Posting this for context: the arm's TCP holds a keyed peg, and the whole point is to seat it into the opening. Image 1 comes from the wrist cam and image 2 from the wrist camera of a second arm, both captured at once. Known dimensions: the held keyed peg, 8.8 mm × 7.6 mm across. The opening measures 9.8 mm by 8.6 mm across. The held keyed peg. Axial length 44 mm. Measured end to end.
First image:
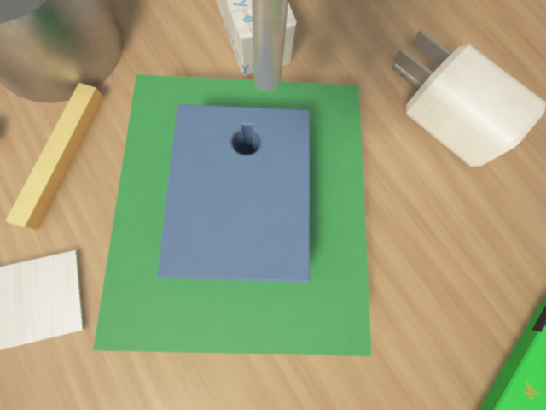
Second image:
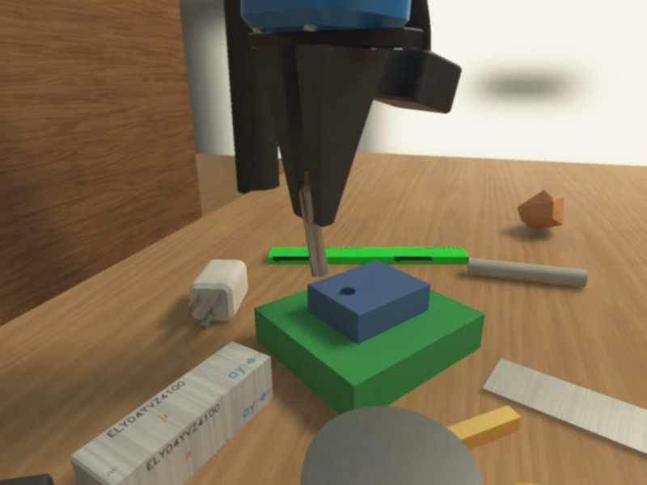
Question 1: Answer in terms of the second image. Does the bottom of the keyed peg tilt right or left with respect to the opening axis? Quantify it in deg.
Right, 6°

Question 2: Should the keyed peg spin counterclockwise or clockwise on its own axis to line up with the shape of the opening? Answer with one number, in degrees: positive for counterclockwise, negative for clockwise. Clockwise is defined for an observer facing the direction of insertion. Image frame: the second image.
-2

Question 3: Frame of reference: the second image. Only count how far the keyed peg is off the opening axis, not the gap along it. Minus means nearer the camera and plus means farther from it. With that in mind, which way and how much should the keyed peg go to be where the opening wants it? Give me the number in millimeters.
+3.7 mm

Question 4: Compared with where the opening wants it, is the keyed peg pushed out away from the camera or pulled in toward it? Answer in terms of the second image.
Pulled in
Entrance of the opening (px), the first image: (246, 141)
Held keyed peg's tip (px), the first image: (267, 79)
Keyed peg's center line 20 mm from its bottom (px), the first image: (269, 9)
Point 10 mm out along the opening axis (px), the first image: (244, 124)
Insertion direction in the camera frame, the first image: [-0.04, 0.25, 0.97]
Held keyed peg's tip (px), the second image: (320, 272)
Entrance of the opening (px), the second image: (346, 290)
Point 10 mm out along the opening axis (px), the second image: (347, 273)
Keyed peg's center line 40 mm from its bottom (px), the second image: (310, 197)
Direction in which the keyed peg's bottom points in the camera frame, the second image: [0.12, 0.89, 0.44]
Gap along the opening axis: 1.19 cm
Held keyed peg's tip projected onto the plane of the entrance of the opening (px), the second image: (320, 294)
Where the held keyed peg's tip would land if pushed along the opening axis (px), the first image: (266, 104)

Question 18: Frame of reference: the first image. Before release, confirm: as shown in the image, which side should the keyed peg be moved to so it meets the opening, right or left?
Left
